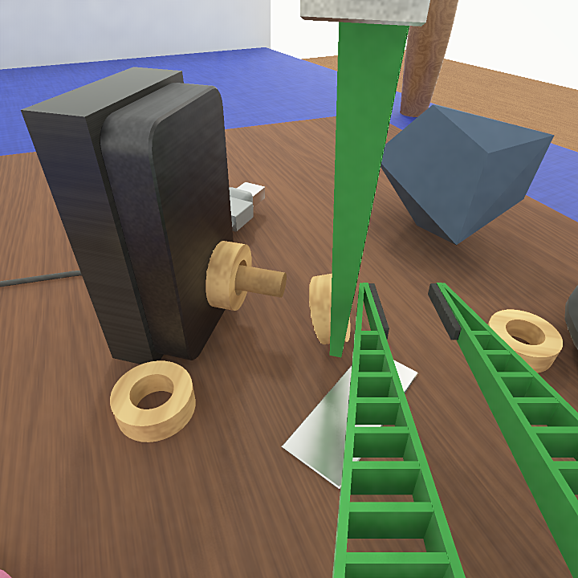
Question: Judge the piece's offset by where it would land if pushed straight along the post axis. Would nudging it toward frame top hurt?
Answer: No
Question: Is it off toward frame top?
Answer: No
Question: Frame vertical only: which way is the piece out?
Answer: Toward the bottom
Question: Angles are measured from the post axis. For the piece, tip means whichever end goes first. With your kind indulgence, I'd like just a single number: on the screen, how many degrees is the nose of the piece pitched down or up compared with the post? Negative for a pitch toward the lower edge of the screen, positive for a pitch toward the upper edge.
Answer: -18°
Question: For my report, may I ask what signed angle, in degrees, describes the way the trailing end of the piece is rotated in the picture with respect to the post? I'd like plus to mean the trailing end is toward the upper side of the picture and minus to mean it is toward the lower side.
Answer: +18°
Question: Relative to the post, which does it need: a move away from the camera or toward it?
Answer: toward
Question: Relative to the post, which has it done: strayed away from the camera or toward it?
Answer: away
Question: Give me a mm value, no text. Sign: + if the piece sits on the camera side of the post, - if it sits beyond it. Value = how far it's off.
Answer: -3.6
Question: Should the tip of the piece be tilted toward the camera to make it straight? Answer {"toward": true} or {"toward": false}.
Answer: {"toward": true}
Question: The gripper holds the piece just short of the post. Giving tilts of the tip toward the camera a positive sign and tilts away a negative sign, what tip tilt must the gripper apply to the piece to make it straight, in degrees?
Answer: +8°
